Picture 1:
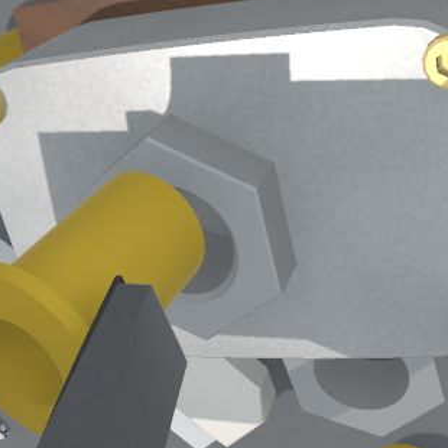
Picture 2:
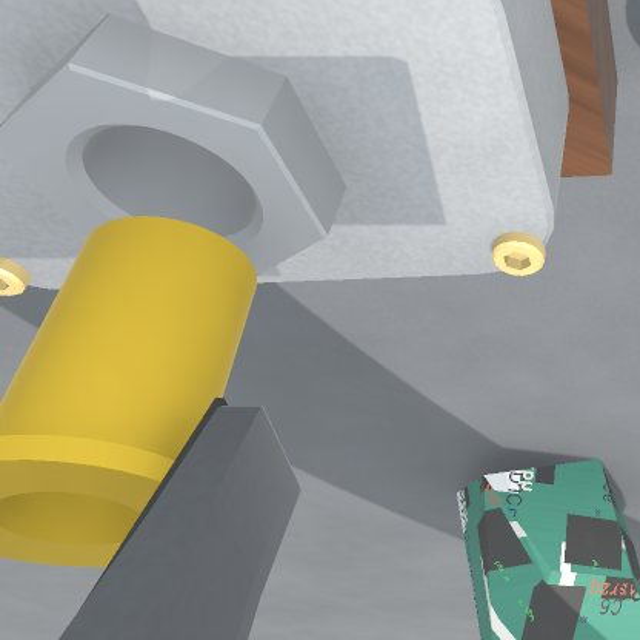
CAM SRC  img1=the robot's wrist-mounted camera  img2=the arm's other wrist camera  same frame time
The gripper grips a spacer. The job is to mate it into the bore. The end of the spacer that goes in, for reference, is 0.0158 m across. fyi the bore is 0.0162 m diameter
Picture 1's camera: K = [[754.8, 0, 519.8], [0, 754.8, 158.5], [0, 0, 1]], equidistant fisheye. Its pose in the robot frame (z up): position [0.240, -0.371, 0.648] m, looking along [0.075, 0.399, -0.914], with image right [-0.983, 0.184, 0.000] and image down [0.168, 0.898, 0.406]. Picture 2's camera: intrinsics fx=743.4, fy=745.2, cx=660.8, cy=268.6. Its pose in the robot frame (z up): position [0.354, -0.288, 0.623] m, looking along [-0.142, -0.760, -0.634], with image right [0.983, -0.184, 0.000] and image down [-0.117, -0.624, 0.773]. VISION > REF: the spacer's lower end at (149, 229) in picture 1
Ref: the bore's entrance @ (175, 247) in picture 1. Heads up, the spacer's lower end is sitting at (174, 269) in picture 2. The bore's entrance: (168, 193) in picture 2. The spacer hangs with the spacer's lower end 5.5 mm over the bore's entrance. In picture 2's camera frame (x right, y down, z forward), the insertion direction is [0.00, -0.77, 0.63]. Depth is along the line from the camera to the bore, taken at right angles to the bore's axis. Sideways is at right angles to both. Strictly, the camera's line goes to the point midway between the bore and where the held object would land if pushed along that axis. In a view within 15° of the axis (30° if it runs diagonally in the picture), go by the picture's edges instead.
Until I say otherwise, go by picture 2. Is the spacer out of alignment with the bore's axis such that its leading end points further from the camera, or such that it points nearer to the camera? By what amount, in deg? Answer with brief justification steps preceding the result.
If it were straight, the spacer would be seen about 58° from end-on
It's seen about 53° from end-on
Its tail end leans 58 - 53 = 5° nearer to the camera, so its leading end points further from the camera
Answer: Further, 5°

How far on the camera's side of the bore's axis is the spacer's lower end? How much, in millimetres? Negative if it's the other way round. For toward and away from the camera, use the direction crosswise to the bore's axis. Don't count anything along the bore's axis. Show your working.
Picture 2: leading end at (174, 269), bore at (168, 193)
Picture 1: leading end at (149, 229), bore at (175, 247)
Let g be the gap along the axis, d the offset away from picture 2's camera, and s the offset to the right in picture 2
s ≈ 3.8 mm
In picture 2 it looks 6.9 mm out along the axis: 0.81 g + 0.59 d - 0.01 s = 6.9
In picture 1 it looks 0.3 mm out along the axis: 0.64 g - 0.77 d + 0.02 s = 0.3
Solving: g = 5.5 mm, d = 4.3 mm
Answer: -4.3

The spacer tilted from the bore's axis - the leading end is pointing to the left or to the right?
Left

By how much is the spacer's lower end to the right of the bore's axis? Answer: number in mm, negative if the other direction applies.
3.8
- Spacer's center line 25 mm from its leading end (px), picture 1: (32, 352)
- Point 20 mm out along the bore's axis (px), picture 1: (110, 337)
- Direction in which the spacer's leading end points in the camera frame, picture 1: [0.11, -0.42, 0.90]
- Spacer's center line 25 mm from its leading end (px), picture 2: (81, 496)
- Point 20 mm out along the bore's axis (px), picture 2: (71, 356)
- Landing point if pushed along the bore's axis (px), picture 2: (194, 230)
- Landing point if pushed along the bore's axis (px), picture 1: (167, 208)

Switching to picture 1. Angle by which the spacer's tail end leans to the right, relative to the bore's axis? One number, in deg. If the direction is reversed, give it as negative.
-4

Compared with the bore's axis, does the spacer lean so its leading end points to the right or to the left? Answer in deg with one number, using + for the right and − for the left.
4

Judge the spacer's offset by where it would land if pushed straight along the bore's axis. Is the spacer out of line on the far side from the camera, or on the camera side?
On the camera side, 4.1 mm.

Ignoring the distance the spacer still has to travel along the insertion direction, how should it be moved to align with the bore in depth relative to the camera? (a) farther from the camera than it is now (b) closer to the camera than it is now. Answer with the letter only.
a
